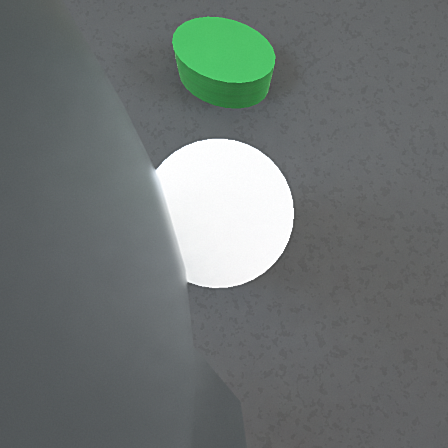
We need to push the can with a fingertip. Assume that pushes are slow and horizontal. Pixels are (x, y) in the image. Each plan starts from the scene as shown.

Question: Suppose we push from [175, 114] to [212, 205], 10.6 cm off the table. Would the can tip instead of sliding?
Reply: Yes.

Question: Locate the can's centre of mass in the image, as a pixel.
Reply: [219, 234]

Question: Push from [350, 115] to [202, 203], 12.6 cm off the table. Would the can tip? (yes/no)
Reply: yes
